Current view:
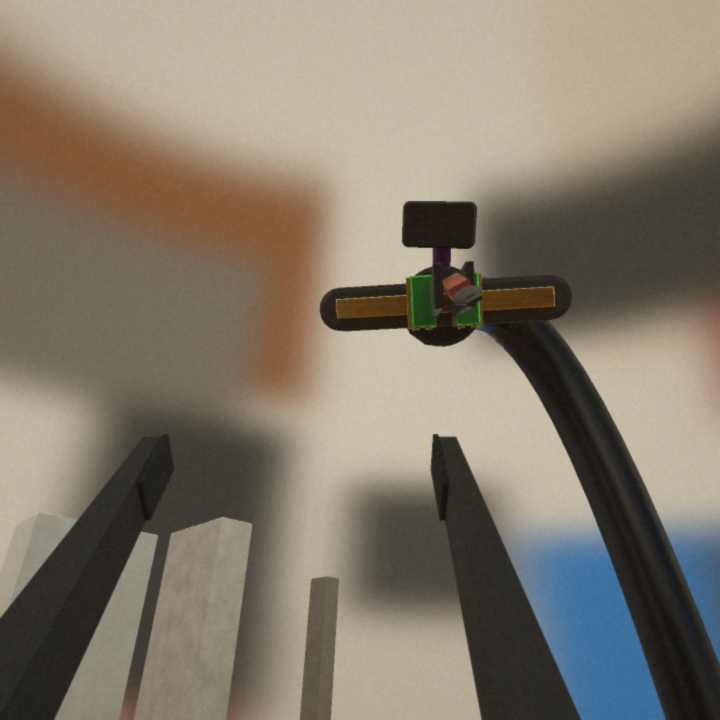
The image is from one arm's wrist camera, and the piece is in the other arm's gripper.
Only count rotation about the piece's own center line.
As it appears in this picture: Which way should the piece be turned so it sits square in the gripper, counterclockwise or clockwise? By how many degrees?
Clockwise, 26°
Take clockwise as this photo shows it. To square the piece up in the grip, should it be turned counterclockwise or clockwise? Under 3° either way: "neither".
Clockwise
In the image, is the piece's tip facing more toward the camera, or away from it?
Toward
